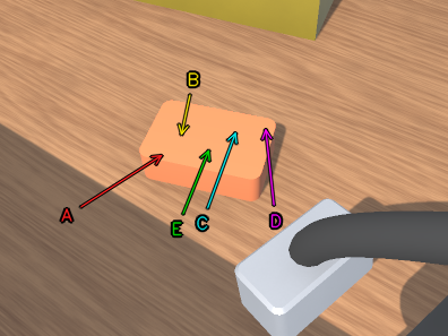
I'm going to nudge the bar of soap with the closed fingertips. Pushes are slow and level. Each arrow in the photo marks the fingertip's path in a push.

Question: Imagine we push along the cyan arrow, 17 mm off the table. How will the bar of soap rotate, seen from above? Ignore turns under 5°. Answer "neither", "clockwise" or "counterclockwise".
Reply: counterclockwise
